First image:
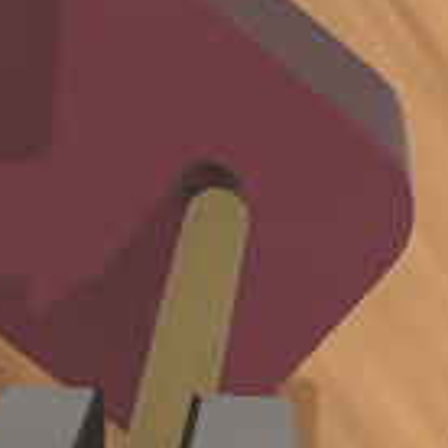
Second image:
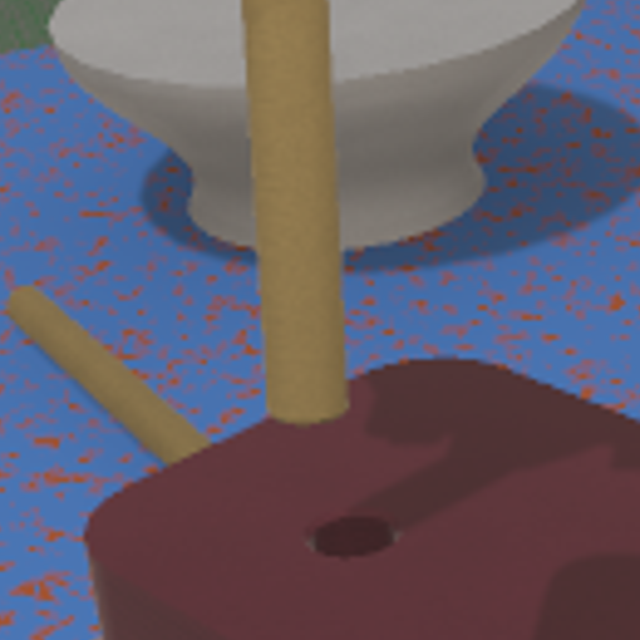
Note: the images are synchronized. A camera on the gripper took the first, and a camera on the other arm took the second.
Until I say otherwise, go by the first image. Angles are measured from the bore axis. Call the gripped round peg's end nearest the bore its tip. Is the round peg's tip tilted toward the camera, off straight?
Yes.

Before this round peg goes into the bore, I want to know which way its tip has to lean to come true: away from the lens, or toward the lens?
Away from the lens

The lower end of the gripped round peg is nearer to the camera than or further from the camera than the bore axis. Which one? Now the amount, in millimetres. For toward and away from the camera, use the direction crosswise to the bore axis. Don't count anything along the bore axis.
Nearer, 2 mm

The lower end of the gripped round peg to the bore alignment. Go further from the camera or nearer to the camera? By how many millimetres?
Further, 2 mm

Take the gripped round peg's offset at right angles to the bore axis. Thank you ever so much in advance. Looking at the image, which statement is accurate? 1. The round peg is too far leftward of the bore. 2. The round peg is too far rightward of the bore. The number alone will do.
2

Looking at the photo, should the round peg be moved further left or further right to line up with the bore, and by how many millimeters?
Further left, 2 mm
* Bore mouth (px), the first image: (206,194)
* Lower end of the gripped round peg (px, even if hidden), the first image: (217,214)
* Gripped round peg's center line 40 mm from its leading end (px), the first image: (171,423)
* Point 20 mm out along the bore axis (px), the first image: (188,250)
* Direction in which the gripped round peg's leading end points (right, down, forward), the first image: [0.05, -0.49, 0.87]
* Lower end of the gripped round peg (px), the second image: (308,413)
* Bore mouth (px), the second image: (352,531)
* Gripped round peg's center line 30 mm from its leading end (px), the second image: (287,43)
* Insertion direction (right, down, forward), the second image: [0.09, 0.86, 0.50]
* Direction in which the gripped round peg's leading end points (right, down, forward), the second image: [0.05, 0.93, 0.36]
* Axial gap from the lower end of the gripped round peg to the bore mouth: 12 mm
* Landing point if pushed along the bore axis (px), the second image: (322,540)
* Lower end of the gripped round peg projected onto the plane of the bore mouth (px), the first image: (226,183)

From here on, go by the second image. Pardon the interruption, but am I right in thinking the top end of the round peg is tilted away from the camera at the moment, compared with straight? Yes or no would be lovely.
Yes

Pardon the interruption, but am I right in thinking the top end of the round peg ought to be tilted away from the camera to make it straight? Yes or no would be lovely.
No
